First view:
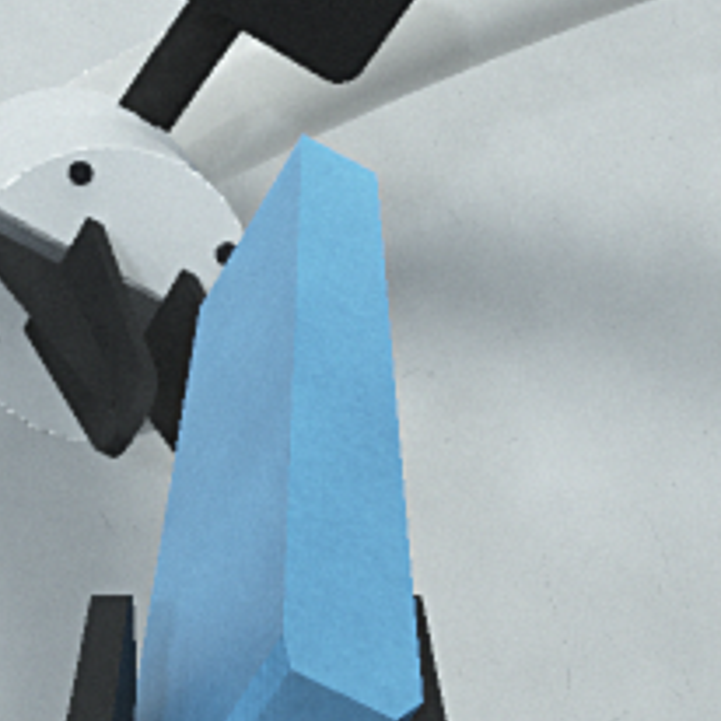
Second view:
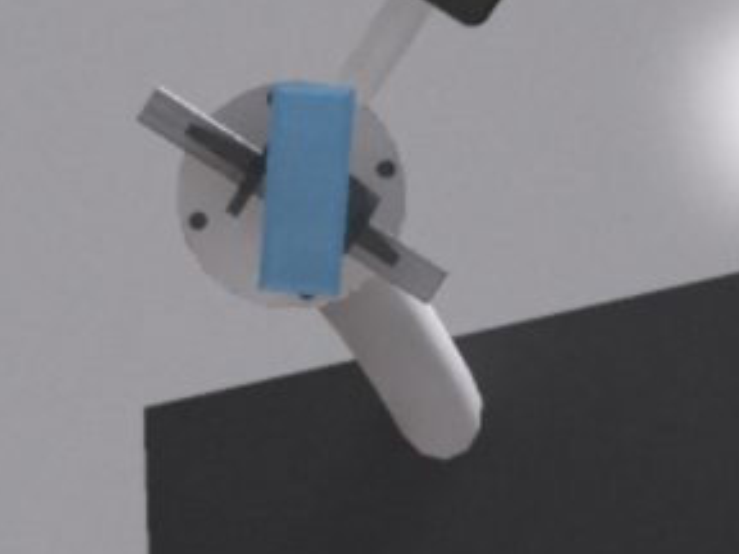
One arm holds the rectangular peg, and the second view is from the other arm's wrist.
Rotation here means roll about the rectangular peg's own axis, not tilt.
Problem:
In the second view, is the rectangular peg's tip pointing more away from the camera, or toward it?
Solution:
Toward
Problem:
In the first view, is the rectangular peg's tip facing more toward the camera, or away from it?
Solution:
Away
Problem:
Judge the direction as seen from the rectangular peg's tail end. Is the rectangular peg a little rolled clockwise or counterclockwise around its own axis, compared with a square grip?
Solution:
Clockwise
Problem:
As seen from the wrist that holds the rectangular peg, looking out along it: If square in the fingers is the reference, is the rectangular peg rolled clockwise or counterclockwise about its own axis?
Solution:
Clockwise
